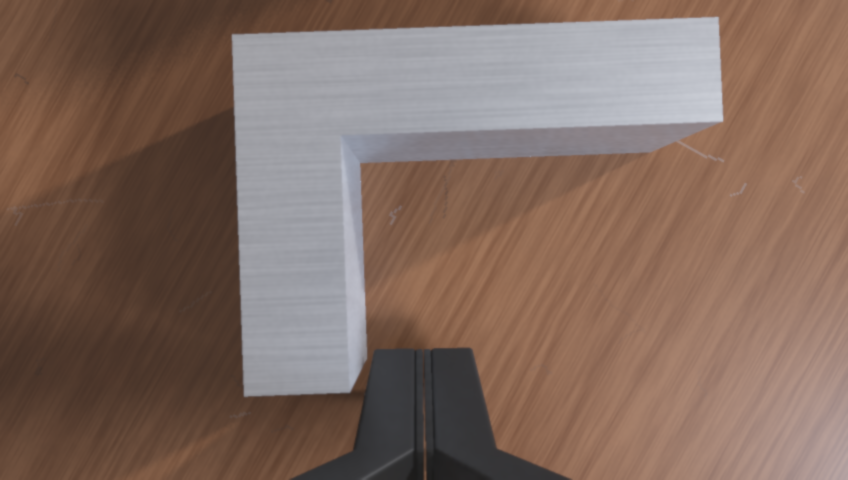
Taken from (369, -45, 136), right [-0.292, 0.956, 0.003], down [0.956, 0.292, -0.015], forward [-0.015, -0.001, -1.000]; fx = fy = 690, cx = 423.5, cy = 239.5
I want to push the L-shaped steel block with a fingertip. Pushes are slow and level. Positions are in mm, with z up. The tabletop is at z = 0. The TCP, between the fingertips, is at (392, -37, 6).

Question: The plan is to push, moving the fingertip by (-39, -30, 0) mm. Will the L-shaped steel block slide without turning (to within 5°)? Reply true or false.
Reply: false

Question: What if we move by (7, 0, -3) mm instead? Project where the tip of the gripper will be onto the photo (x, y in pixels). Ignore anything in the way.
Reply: (412, 413)

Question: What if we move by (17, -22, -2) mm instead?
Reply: (289, 429)
